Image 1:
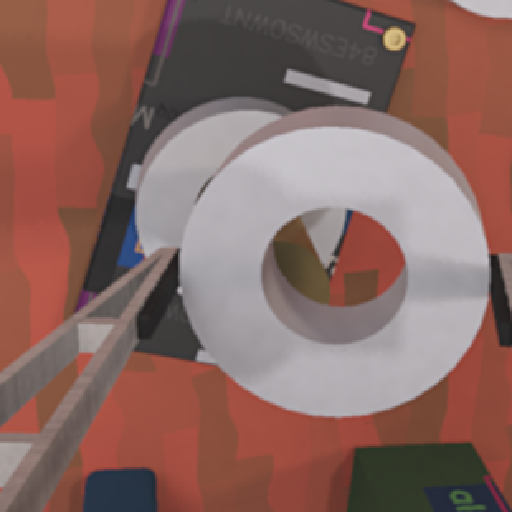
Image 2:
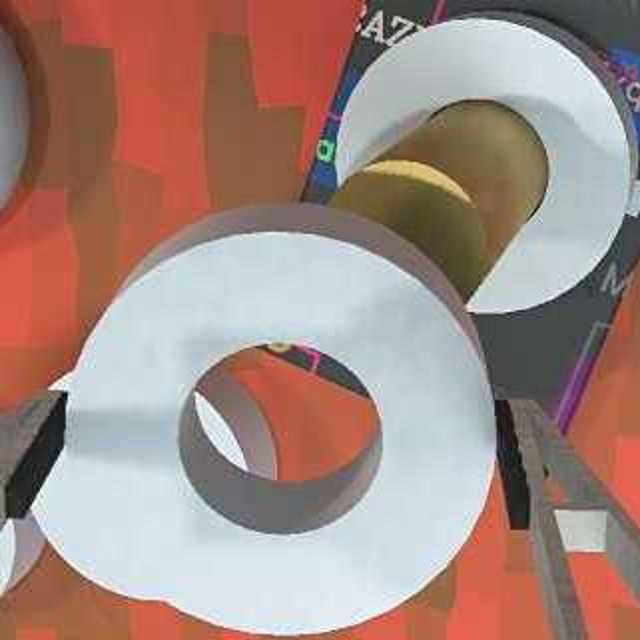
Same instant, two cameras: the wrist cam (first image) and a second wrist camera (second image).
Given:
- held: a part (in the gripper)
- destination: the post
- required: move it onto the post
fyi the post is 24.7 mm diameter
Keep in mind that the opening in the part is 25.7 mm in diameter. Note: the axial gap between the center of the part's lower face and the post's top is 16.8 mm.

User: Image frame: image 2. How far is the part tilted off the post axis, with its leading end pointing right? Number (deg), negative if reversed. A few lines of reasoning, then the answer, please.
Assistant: Leading end at (289, 394)
10 mm back along its center line: (283, 424)
If it were straight, that would be at (262, 422)
The difference has a component of 20.3 px right
At about 7.33 px/mm, that's 20.3 / 7.33 = 2.8 mm
Its back end leans asin(2.8 / 10) = 16° that way, so its leading end points left
Answer: -16

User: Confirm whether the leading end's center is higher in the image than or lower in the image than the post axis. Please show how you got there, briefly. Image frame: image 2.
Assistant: Leading end at (289, 394), post at (402, 245)
Gap along the axis ≈ 16.8 mm
Pushed straight on, it lands at (328, 351)
Its miss has a component of 113.6 px toward the bottom of the picture
Scale that way ≈ 6.58 px/mm
Offset = 113.6 / 6.58 = 17.3 mm
Answer: Lower
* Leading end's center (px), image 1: (340, 244)
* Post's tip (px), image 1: (271, 297)
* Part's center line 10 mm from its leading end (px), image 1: (336, 265)
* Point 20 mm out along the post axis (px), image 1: (286, 343)
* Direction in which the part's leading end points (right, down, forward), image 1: [0.01, -0.22, 0.98]
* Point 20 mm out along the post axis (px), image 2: (360, 286)
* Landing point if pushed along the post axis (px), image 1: (323, 213)
